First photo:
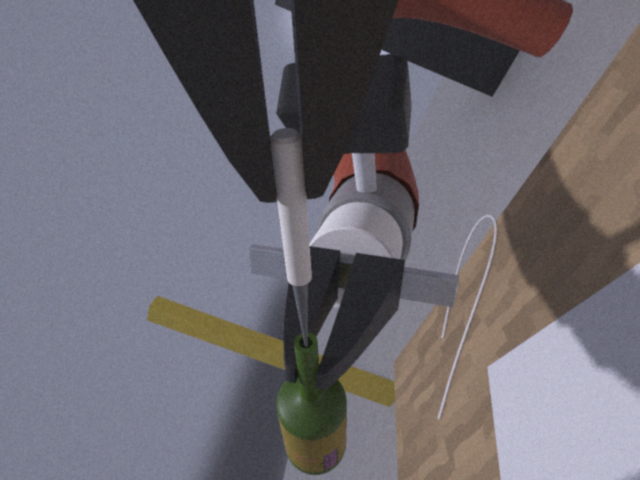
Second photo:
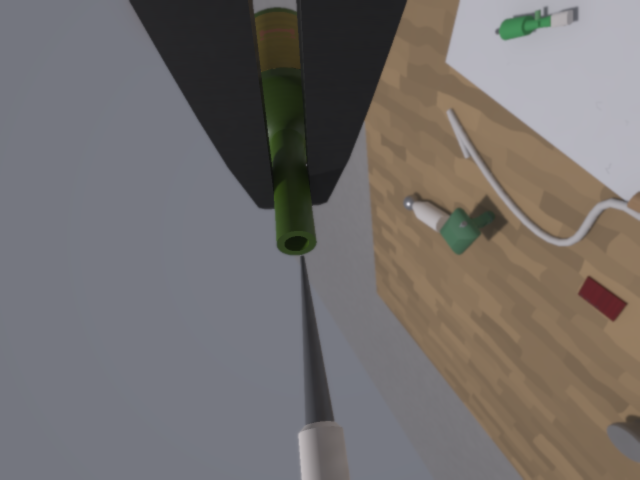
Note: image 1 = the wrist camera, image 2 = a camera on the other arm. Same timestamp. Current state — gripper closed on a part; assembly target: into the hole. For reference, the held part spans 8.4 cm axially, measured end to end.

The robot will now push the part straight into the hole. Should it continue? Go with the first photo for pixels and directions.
Not yet. Move the part 3 mm to the far side. Then guide it straight in.

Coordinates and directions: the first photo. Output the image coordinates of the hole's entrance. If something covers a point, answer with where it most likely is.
[305, 342]

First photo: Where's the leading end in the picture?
[306, 345]

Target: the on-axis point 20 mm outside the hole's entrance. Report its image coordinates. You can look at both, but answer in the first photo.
[302, 307]

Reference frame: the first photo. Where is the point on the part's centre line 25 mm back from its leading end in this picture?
[301, 300]

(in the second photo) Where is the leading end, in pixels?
[302, 256]

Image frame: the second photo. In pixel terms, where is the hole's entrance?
[296, 243]

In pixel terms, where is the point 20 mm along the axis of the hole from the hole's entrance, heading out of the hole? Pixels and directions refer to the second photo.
[304, 326]

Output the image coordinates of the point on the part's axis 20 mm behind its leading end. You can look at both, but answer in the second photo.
[311, 340]

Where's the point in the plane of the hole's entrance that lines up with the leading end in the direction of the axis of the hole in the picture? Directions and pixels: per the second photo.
[301, 250]

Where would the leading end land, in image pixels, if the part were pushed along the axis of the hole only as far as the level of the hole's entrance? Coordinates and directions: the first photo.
[306, 348]

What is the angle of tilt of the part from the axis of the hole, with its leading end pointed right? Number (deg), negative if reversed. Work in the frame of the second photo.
0
